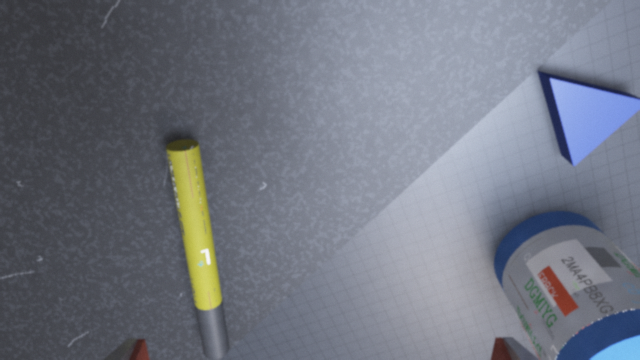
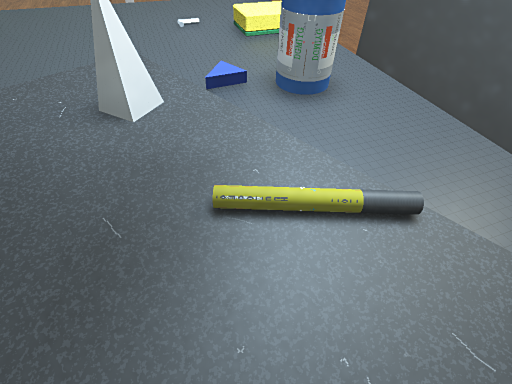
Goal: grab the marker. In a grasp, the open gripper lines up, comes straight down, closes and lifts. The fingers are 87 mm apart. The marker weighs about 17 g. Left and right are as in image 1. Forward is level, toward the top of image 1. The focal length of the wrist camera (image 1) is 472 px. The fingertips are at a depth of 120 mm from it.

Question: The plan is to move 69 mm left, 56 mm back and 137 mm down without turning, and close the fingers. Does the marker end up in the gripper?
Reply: Yes.

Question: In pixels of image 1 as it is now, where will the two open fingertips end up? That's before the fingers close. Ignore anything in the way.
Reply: (121, 236) and (274, 235)

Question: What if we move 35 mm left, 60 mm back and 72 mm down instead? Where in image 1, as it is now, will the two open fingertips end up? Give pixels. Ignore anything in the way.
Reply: (143, 325) and (338, 324)

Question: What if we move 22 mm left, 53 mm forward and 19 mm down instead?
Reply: (44, 128) and (408, 127)

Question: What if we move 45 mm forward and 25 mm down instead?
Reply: (151, 152) and (488, 151)

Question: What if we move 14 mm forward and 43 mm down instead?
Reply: (184, 218) and (455, 217)
